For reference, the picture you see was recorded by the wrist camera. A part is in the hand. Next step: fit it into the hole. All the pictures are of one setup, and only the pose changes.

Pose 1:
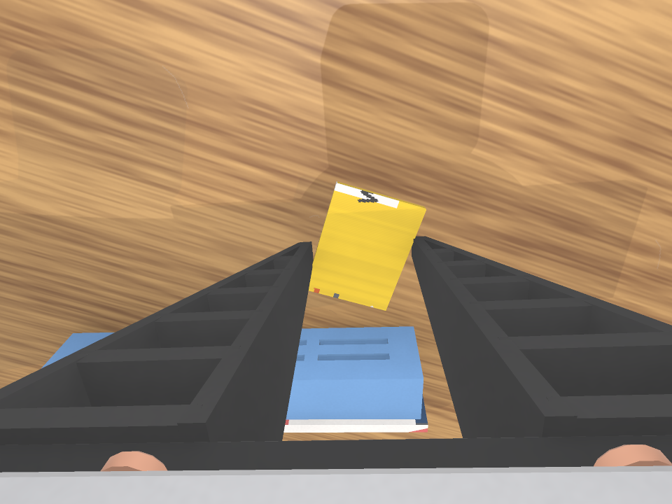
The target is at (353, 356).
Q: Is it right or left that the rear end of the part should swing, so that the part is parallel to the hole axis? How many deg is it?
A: Left, 19.9 degrees
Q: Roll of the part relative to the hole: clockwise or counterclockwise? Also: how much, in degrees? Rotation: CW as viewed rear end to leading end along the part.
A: Counterclockwise, 0.6 degrees
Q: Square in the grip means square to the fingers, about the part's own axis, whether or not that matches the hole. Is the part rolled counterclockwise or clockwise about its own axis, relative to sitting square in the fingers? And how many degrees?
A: Counterclockwise, 1.3 degrees
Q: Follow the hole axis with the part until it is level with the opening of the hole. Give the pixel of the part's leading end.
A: (350, 374)
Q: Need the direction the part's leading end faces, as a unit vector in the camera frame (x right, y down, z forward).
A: [-0.28, 0.88, 0.39]
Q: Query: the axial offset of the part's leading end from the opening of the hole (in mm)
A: 31 mm

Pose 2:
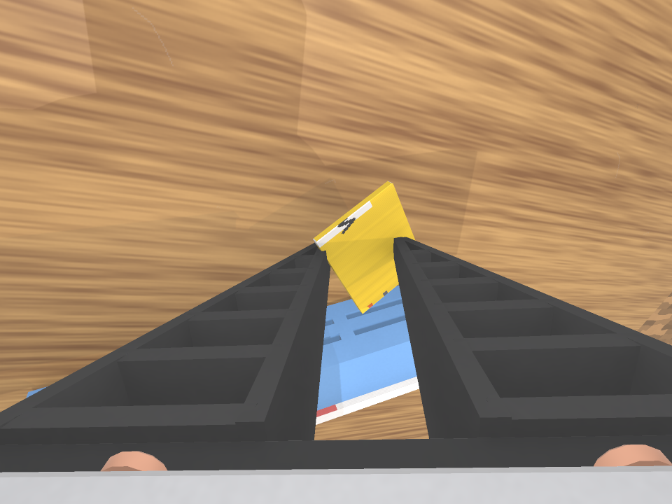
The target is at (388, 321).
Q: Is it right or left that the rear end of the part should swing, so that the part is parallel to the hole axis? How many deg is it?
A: Right, 17.5 degrees
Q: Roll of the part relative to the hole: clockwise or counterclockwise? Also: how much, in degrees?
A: Counterclockwise, 11.9 degrees
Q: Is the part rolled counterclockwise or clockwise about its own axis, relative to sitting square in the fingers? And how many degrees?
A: Counterclockwise, 32.8 degrees
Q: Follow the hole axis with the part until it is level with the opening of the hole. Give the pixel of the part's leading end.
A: (391, 327)
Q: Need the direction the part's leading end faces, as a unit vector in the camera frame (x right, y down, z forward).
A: [0.39, 0.64, 0.66]
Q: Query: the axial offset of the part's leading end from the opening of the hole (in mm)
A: 18 mm

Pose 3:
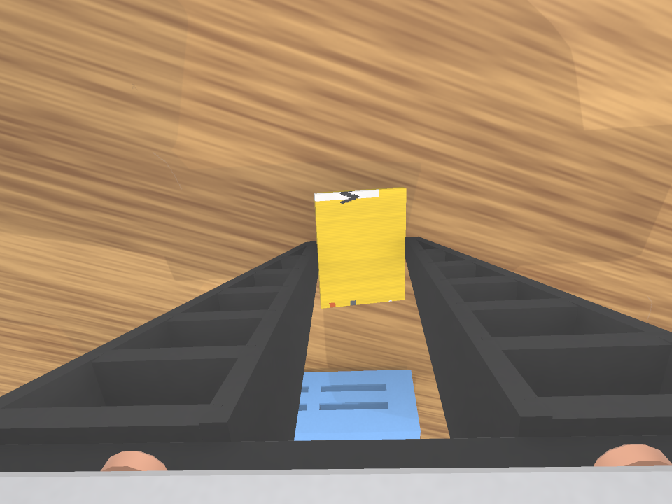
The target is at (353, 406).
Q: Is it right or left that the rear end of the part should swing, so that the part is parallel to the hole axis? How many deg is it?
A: Left, 2.2 degrees
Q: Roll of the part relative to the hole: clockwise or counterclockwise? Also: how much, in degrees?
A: Counterclockwise, 11.5 degrees
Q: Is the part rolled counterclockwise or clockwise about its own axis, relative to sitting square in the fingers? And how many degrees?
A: Counterclockwise, 11.7 degrees
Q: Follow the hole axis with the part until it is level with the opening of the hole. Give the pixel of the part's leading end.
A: (368, 404)
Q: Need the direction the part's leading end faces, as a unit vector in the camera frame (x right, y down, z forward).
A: [0.04, 0.96, 0.29]
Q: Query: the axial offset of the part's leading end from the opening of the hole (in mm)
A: 51 mm

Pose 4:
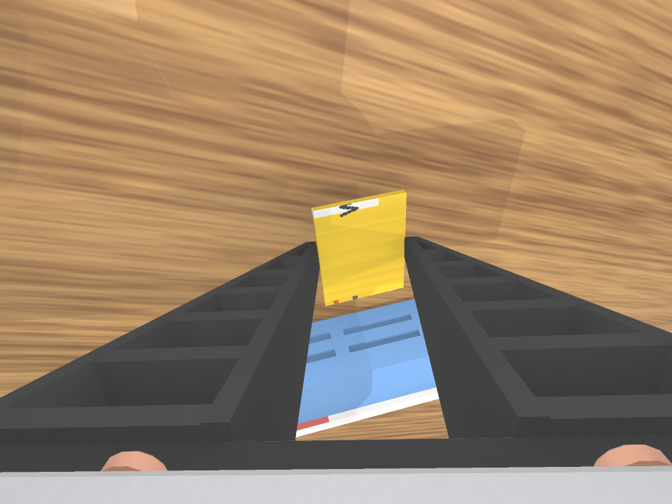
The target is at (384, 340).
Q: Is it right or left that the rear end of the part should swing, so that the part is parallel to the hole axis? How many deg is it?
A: Right, 0.2 degrees
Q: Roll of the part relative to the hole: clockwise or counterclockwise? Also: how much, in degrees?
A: Counterclockwise, 1.3 degrees
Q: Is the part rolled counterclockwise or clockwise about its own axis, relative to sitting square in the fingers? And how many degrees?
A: Counterclockwise, 15.9 degrees
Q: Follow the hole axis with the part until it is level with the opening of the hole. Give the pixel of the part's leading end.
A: (366, 344)
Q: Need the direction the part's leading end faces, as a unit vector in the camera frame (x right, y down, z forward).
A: [0.08, 0.80, 0.59]
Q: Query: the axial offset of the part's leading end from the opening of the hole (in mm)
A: 24 mm

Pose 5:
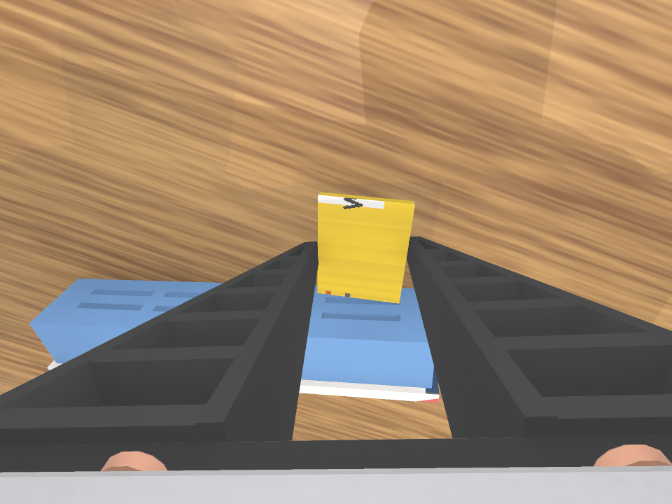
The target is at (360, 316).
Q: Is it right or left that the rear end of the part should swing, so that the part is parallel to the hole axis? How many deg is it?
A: Left, 5.8 degrees
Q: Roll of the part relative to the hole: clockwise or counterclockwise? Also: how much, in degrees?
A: Clockwise, 1.5 degrees
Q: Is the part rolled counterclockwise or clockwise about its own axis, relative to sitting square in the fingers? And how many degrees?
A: Clockwise, 7.5 degrees
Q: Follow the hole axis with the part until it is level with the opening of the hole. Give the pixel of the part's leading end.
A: (359, 323)
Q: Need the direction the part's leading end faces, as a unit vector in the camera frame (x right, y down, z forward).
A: [-0.03, 0.83, 0.56]
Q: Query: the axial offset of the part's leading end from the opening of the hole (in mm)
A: 11 mm

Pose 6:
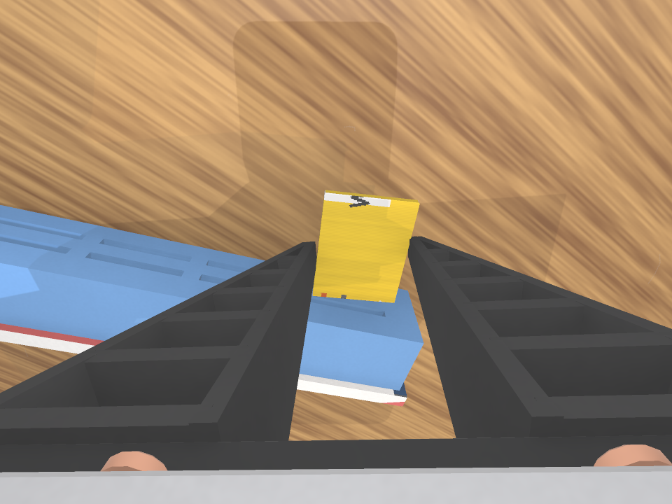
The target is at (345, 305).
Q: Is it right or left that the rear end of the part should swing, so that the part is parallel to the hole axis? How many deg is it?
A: Right, 7.6 degrees
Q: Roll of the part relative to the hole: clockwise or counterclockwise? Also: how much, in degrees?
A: Counterclockwise, 0.1 degrees
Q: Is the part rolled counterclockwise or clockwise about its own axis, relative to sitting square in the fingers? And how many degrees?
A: Counterclockwise, 3.4 degrees
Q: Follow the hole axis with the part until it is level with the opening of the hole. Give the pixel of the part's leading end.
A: (350, 305)
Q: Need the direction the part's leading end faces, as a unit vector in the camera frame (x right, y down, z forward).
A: [-0.12, 0.86, 0.50]
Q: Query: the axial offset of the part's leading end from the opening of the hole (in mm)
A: 3 mm
